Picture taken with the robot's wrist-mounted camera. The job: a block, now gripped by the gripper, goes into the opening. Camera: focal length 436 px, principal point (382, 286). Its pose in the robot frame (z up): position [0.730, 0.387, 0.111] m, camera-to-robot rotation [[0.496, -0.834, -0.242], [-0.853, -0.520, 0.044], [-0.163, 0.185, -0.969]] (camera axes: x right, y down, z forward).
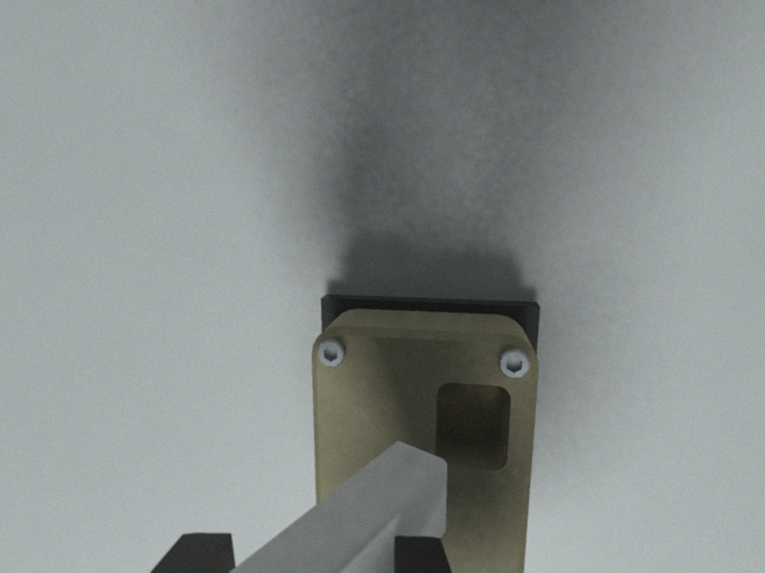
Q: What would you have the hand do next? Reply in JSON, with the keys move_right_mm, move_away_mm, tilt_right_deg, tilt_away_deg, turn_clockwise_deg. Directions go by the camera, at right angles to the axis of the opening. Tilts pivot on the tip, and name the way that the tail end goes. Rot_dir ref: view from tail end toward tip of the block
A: {"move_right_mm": 9.9, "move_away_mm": -6.0, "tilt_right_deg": 28, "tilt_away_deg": -2, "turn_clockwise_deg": 0}

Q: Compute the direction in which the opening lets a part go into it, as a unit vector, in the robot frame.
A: [0.00, 0.00, -1.00]

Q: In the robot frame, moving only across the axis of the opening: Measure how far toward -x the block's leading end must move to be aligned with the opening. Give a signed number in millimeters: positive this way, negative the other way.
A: -10

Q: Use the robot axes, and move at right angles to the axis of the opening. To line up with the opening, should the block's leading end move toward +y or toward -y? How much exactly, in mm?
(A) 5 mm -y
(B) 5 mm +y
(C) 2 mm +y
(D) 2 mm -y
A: A

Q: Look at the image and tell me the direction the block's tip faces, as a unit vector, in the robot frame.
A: [0.26, -0.39, -0.88]

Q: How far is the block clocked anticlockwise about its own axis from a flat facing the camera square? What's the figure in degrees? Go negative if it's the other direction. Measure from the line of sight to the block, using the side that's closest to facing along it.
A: 35

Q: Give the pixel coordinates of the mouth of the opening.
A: (472, 427)

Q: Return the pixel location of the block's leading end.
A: (420, 485)

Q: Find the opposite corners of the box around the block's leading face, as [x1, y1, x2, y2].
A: [396, 438, 448, 534]

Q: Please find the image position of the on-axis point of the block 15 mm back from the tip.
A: (372, 533)

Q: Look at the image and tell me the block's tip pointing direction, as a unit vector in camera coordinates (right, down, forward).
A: [0.60, -0.18, 0.78]

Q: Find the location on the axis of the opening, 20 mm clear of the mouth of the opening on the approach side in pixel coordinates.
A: (476, 485)

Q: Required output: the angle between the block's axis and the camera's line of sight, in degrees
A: 47

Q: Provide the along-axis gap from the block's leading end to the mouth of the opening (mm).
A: 13

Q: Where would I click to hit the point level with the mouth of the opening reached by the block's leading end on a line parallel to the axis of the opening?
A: (425, 448)

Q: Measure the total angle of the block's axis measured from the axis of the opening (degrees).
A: 28
